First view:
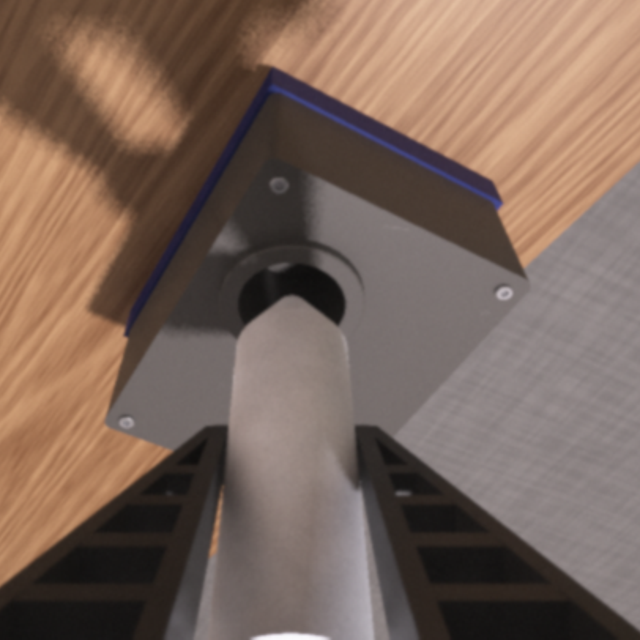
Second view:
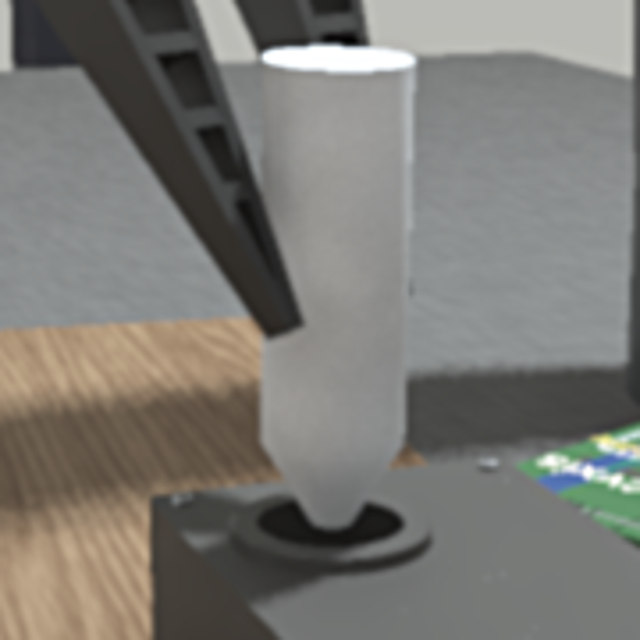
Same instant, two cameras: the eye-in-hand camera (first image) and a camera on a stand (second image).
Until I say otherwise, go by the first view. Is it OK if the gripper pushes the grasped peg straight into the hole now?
Yes. It's lined up and straight, so guide it straight in.
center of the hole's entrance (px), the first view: [291, 306]
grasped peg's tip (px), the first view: [292, 307]
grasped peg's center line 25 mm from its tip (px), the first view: [291, 386]
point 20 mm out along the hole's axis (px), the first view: [291, 367]
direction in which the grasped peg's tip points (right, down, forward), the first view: [0.00, -0.49, 0.87]
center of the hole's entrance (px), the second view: [330, 521]
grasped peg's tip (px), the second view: [331, 521]
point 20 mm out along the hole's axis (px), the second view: [332, 412]
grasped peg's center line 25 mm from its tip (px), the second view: [333, 384]
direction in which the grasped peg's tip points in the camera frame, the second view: [-0.03, 0.95, 0.32]
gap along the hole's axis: 0.2 mm
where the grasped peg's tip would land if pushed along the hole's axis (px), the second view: [331, 521]
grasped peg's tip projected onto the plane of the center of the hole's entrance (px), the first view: [292, 306]
